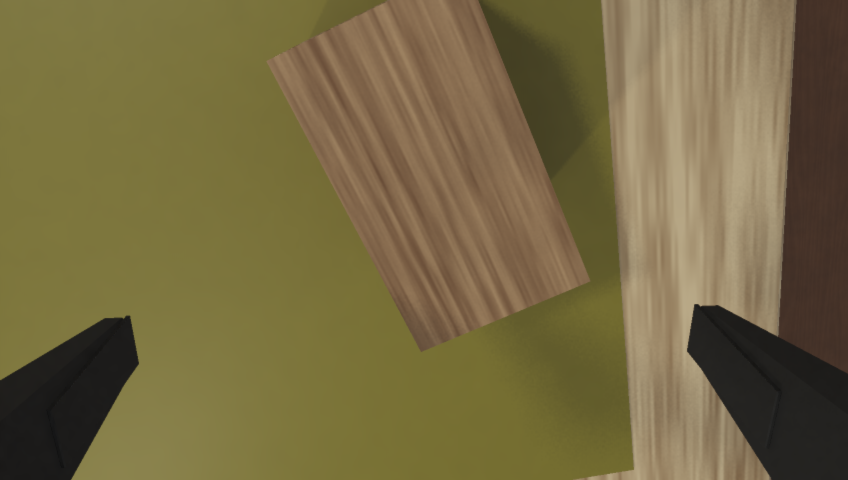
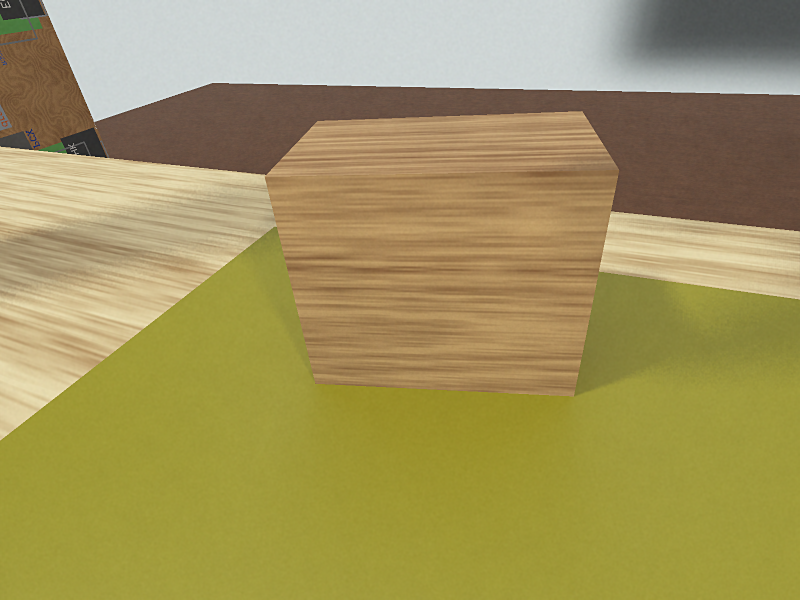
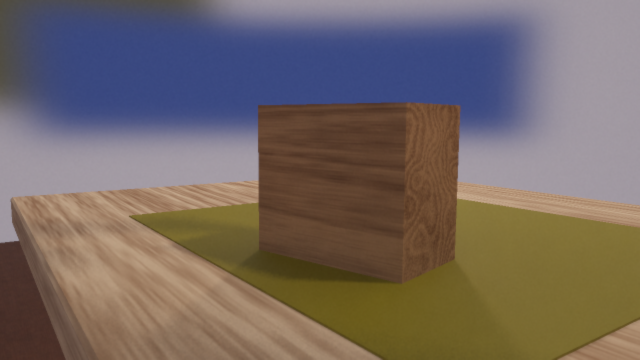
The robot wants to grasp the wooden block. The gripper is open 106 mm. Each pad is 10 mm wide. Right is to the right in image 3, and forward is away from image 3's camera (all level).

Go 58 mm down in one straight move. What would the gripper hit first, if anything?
Nothing
